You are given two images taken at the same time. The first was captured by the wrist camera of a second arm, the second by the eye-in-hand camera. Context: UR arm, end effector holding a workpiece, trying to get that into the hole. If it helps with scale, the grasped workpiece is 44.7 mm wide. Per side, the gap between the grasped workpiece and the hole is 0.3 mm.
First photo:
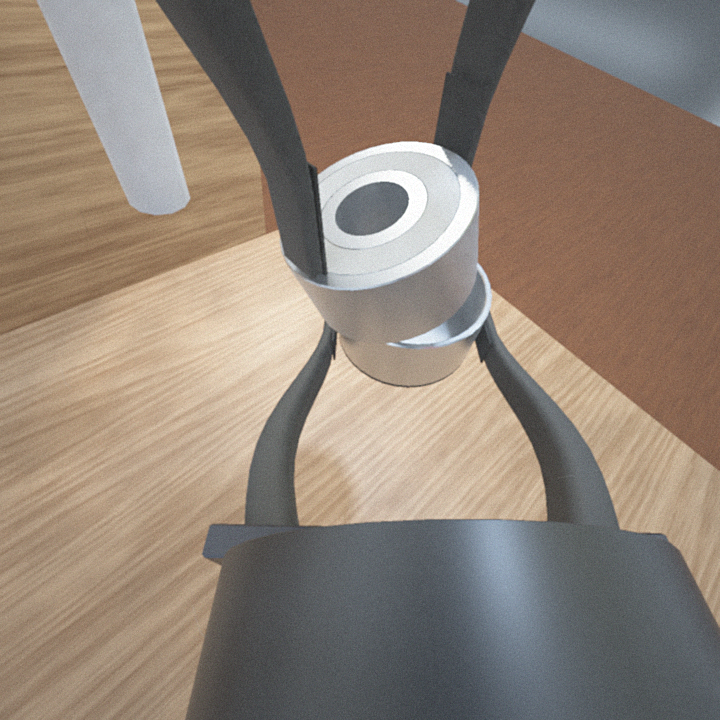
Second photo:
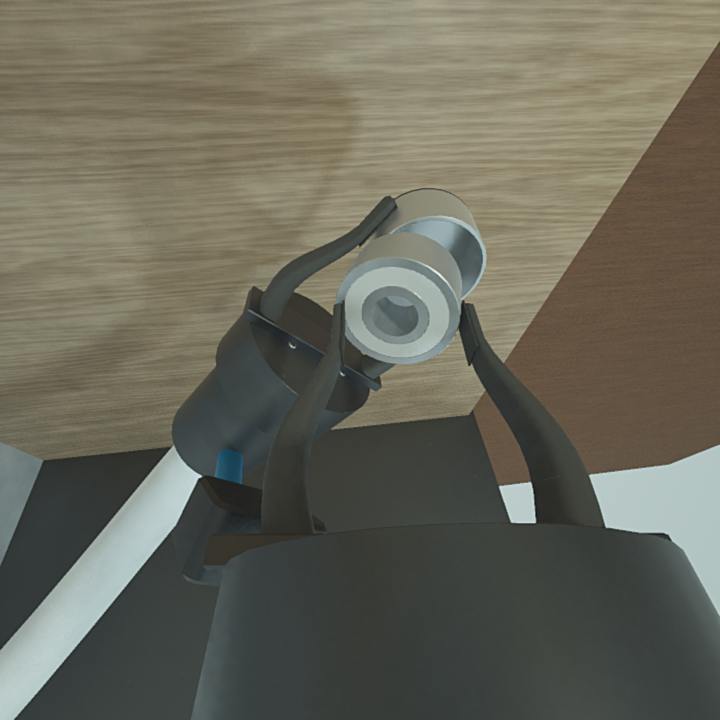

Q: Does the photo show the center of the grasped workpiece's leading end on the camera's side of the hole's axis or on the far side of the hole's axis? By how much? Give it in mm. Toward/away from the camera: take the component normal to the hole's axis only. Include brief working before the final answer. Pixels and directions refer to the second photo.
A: The second photo: leading end at (403, 288), hole at (426, 271)
The first photo: leading end at (390, 272), hole at (412, 283)
Let g be the gap along the axis, d the offset away from the second photo's camera, and s the offset to the right in the second photo
s ≈ -10.3 mm
In the second photo it looks 3.8 mm out along the axis: 0.6 g + 0.8 d + 0.05 s = 3.8
In the first photo it looks 1.9 mm out along the axis: 0.71 g - 0.24 d + 0.66 s = 1.9
Solving: g = 11.2 mm, d = -3.0 mm
Final answer: 3.0 mm to the camera's side
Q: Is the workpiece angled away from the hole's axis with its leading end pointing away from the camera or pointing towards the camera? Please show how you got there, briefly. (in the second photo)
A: Leading end at (403, 288)
20 mm back along its center line: (395, 315)
If it were straight, that would be at (408, 322)
The difference has a component of 8.4 px towards the camera
At about 2.02 px/mm, that's 8.4 / 2.02 = 4.2 mm
Its back end leans asin(4.2 / 20) = 12° that way, so its leading end points away from the camera
Final answer: Away
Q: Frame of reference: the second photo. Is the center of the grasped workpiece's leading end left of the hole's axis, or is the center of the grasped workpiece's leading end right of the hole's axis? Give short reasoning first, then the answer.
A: Leading end at (403, 288), hole at (426, 271)
Gap along the axis ≈ 11.3 mm
Pushed straight in, it lands at (401, 271)
Its miss has a component of 24.8 px left
Scale that way ≈ 2.41 px/mm
Offset = 24.8 / 2.41 = 10.3 mm
Final answer: Left
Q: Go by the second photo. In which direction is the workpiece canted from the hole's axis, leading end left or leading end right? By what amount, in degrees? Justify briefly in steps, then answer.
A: Leading end at (403, 288)
20 mm back along its center line: (395, 315)
If it were straight, that would be at (408, 322)
The difference has a component of 11.4 px left
At about 2.79 px/mm, that's 11.4 / 2.79 = 4.1 mm
Its back end leans asin(4.1 / 20) = 12° that way, so its leading end points right
Final answer: 12° right
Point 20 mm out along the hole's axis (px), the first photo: (423, 228)
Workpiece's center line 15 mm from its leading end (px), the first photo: (377, 229)
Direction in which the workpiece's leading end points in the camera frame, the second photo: [0.25, -0.64, 0.73]
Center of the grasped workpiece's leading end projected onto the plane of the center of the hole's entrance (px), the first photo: (387, 300)
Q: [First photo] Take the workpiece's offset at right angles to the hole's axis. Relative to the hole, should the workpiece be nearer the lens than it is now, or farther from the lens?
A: Farther
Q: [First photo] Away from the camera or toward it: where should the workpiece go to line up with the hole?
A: Away from it
